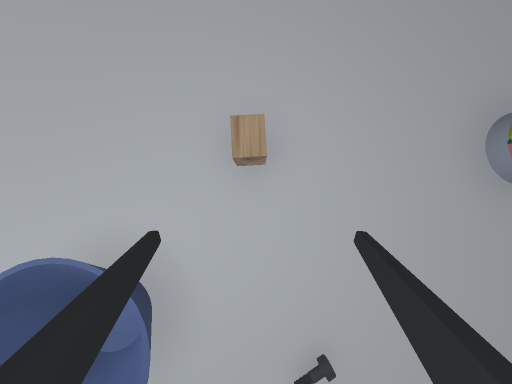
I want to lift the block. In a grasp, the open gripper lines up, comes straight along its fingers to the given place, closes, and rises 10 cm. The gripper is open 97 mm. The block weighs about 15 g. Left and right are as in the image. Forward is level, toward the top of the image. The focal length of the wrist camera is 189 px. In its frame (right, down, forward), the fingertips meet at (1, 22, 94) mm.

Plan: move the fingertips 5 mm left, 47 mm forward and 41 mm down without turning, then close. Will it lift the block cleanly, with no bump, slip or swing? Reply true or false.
false
